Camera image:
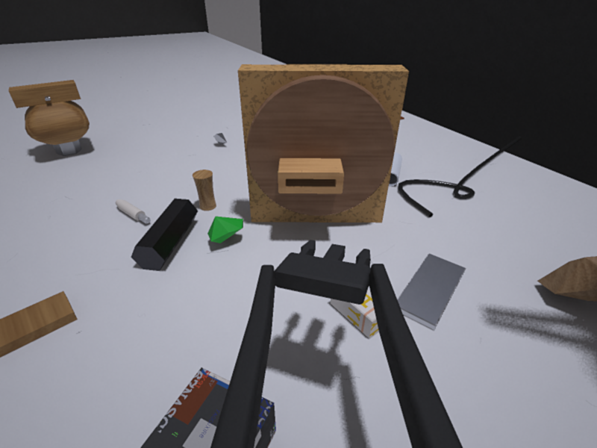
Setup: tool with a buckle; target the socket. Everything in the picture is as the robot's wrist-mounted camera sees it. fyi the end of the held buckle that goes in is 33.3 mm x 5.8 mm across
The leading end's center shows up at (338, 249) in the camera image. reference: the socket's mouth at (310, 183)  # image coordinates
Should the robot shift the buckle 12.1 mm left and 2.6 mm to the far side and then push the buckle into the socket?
No. Swing the buckle's back end 17° right and 18° to the far side, pivoting on its leading end. Then make that move, and slide it straight in.
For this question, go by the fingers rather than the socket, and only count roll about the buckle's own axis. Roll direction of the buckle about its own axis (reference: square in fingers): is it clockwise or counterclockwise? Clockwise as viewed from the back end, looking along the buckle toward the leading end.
Clockwise
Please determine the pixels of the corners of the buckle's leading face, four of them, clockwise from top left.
(309, 239), (370, 249), (368, 260), (309, 250)
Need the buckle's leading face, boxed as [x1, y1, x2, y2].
[309, 239, 370, 260]
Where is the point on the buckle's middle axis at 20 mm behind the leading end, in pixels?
(328, 267)
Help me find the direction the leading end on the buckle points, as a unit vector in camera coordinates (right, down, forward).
[0.33, -0.32, 0.89]
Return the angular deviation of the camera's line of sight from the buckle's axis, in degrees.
27
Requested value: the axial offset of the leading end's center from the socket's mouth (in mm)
73.9
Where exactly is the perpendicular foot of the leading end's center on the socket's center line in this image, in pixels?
(314, 256)
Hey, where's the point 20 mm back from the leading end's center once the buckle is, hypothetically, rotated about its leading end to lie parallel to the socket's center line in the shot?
(342, 279)
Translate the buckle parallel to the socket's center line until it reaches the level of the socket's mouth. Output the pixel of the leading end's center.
(328, 177)
